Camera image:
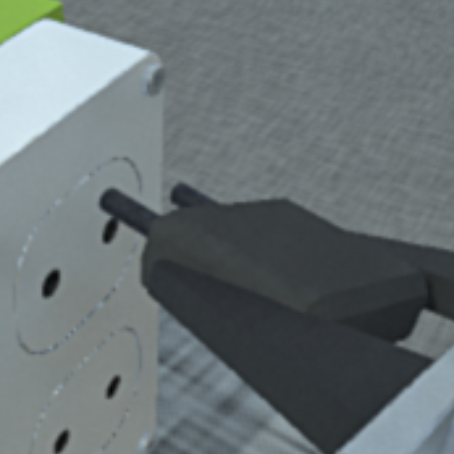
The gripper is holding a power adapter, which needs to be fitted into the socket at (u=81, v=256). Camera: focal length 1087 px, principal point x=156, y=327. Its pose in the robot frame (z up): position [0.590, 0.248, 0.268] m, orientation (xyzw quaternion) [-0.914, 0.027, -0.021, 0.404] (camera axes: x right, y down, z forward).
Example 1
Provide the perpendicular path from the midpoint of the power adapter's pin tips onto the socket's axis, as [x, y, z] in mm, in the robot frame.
[-2.2, -3.0, -15.7]
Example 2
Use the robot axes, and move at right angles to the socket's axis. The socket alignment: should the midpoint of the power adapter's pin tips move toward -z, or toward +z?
-z
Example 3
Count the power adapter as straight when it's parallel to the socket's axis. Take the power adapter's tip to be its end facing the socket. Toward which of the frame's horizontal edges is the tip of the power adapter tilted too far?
Toward the top edge
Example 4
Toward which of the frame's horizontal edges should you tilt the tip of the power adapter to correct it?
Toward the bottom edge
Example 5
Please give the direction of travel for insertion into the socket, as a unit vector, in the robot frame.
[-0.81, 0.59, 0.00]
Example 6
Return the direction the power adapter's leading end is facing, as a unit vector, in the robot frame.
[-0.67, 0.74, 0.01]
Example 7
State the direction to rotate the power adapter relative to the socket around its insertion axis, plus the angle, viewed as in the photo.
counterclockwise, 23°
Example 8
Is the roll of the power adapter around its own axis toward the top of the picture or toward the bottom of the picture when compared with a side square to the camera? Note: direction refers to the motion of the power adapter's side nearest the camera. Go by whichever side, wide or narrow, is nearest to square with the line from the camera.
down
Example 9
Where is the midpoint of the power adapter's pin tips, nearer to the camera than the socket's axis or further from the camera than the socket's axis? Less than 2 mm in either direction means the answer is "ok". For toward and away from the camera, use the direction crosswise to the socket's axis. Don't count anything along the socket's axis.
nearer
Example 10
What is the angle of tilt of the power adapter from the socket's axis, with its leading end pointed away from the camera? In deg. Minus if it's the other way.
+8
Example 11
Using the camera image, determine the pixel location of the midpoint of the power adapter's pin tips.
x=142, y=194
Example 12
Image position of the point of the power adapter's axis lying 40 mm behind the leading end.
x=326, y=304
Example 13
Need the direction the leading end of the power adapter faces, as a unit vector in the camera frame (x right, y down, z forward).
[-0.72, -0.48, 0.50]
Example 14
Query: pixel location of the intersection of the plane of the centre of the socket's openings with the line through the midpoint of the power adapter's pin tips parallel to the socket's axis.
x=91, y=175
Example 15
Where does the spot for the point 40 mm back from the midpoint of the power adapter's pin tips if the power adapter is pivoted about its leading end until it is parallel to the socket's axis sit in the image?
x=353, y=275
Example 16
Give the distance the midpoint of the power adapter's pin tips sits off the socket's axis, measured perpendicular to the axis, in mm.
16 mm
